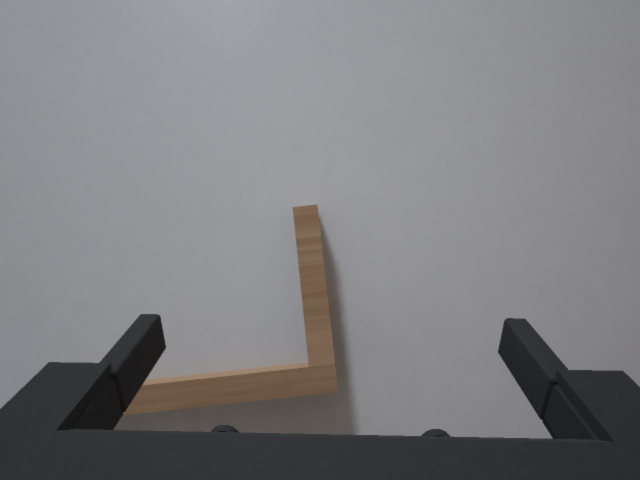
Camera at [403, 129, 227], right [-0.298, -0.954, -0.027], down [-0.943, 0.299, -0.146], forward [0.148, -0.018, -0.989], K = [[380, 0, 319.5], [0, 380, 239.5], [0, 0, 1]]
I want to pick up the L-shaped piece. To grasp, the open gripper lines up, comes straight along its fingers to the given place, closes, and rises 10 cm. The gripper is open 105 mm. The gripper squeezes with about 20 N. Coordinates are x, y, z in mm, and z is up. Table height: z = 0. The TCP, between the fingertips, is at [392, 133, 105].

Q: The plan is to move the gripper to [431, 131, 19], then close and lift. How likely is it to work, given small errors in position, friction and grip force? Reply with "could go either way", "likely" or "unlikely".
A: could go either way

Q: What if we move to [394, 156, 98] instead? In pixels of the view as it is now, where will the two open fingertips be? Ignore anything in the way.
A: [105, 345] and [421, 349]

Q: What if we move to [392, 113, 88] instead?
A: [237, 310] and [531, 313]
